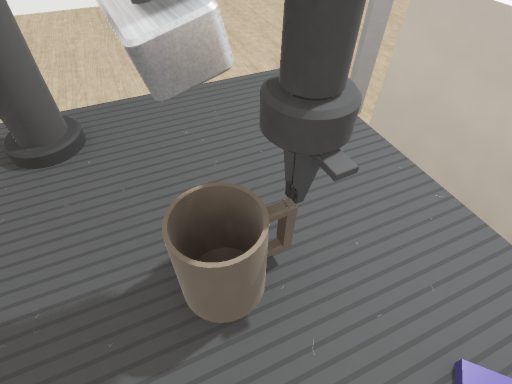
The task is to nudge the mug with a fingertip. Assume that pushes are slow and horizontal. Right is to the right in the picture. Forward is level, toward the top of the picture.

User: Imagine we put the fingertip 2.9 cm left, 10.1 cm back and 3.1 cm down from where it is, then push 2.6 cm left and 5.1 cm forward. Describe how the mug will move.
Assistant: It slides along with almost no turn.
